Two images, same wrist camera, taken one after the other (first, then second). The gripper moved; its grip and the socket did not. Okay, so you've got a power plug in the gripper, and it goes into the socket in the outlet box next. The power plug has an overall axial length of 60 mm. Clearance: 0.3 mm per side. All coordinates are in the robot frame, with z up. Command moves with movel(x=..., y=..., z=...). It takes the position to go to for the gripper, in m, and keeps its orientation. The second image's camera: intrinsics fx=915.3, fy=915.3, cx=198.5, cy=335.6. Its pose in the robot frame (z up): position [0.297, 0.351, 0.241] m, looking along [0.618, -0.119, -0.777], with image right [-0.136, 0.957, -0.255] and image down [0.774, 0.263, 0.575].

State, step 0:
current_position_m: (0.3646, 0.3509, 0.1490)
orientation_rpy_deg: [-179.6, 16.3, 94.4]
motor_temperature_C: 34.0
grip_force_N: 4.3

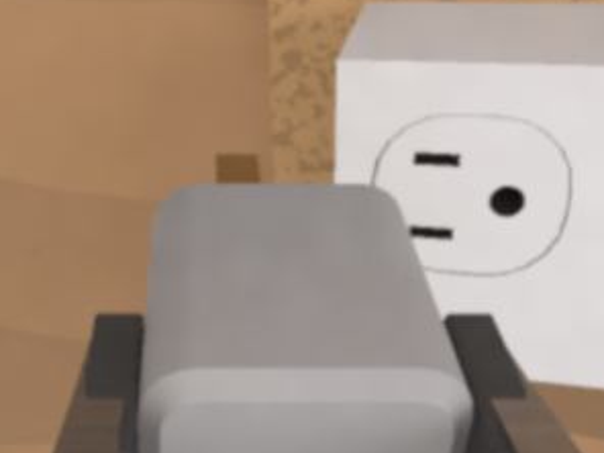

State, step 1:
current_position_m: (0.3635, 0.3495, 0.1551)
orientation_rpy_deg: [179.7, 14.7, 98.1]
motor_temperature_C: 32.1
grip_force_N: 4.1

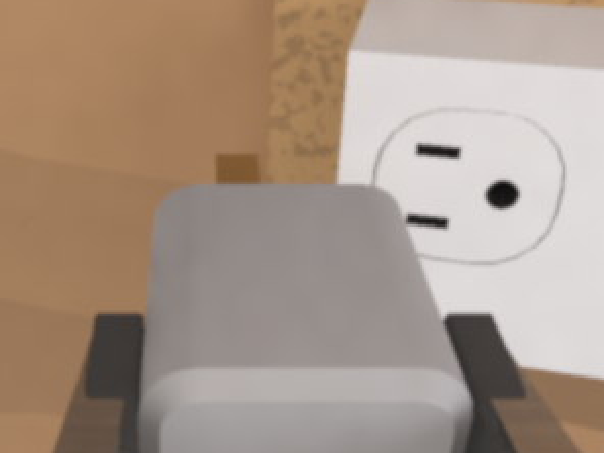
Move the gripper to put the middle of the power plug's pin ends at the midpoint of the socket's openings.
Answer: movel(x=0.3614, y=0.3794, z=0.1417)

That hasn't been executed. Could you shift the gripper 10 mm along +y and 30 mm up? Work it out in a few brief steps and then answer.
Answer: Now at (0.3635, 0.3495, 0.1551)
Move by (0.0000, 0.0100, 0.0300)
x: 0.3635 + 0.0000 = 0.3635
y: 0.3495 + 0.0100 = 0.3595
z: 0.1551 + 0.0300 = 0.1851
Answer: movel(x=0.3635, y=0.3595, z=0.1851)

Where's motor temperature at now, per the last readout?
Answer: 32.1 C
